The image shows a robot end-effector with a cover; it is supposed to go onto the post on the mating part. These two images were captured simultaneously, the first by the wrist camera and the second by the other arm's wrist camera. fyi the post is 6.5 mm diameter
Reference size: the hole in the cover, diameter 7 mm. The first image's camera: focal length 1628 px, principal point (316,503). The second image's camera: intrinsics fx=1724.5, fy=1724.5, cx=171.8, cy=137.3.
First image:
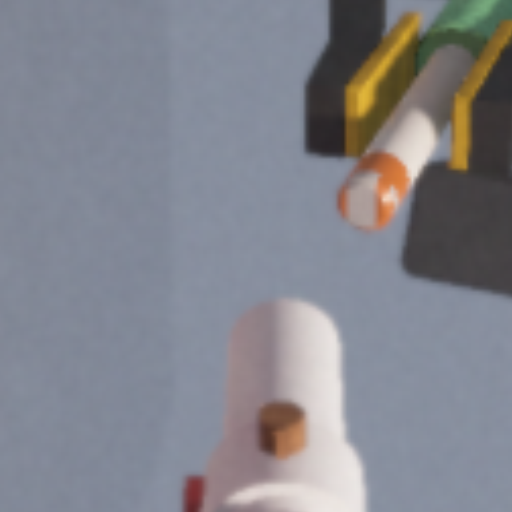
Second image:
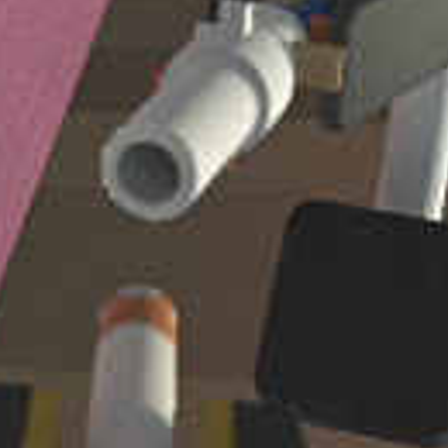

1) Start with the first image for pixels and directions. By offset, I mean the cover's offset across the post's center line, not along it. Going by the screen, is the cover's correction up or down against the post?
The correction is up on the screen.

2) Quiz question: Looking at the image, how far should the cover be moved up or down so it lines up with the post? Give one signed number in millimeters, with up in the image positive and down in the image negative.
+2.0 mm

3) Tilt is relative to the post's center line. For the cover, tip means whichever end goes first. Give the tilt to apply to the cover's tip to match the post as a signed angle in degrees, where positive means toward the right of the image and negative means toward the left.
+18°
